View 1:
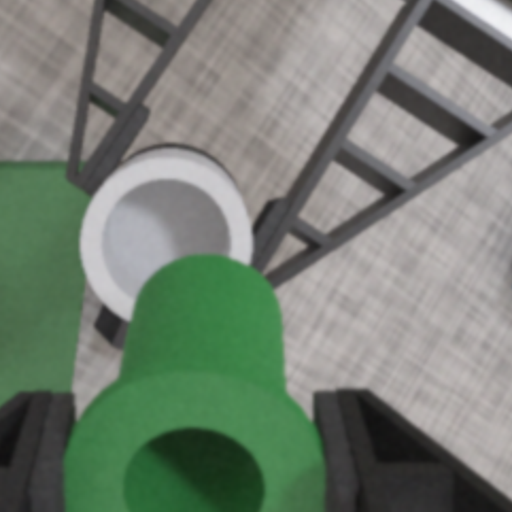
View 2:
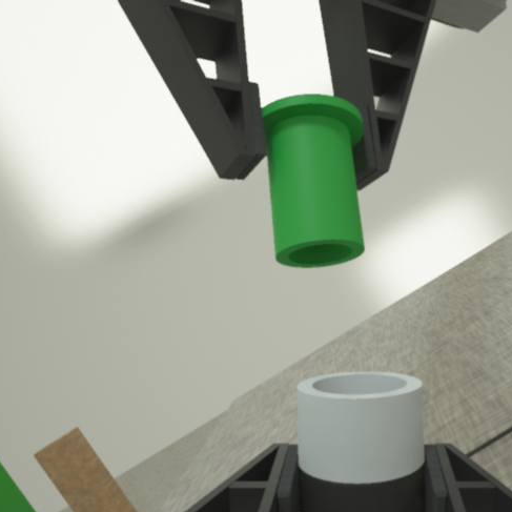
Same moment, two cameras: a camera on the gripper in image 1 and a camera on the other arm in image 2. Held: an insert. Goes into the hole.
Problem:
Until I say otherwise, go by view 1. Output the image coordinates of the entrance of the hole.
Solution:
(166, 243)
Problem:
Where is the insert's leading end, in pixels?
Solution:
(207, 322)
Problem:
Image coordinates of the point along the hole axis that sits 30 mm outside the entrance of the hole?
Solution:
(157, 298)
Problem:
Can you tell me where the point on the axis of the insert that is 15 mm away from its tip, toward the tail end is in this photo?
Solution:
(200, 406)
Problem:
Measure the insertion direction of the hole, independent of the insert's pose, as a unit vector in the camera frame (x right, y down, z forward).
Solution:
[-0.03, 0.02, 1.00]
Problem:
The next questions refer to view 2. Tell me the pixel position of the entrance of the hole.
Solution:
(359, 383)
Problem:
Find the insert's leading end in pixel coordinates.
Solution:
(320, 254)
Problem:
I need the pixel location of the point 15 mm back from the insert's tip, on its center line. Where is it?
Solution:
(312, 179)
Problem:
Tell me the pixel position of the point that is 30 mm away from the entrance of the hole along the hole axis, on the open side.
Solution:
(355, 215)
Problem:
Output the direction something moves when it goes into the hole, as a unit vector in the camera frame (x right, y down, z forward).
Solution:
[0.02, 1.00, -0.03]
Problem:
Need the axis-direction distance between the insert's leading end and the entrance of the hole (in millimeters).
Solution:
23.1
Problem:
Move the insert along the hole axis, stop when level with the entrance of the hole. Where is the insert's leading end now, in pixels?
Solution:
(323, 383)
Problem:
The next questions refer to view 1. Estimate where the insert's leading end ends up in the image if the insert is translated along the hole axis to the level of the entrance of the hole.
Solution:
(205, 276)
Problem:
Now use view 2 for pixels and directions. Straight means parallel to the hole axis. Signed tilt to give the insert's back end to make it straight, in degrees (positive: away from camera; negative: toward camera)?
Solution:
-14.9°
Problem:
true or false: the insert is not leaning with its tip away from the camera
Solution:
true
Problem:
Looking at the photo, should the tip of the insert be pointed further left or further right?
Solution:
It should be pointed further left.
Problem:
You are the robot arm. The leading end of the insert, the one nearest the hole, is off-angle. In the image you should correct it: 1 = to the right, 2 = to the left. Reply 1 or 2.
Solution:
2
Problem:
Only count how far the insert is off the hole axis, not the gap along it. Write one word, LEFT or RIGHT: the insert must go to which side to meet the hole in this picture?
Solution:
RIGHT
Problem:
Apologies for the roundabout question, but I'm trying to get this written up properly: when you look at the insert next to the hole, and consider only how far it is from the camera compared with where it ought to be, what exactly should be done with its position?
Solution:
Move it closer to the camera
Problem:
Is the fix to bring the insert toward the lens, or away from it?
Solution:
Toward the lens, 1.1 mm.
